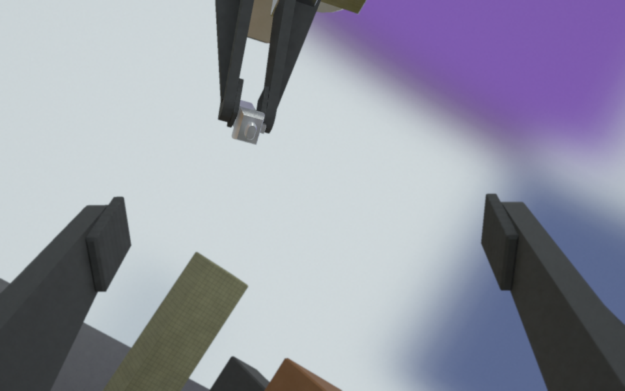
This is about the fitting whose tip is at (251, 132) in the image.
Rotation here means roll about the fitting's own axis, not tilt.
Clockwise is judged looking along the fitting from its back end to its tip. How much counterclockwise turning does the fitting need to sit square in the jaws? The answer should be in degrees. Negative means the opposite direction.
0
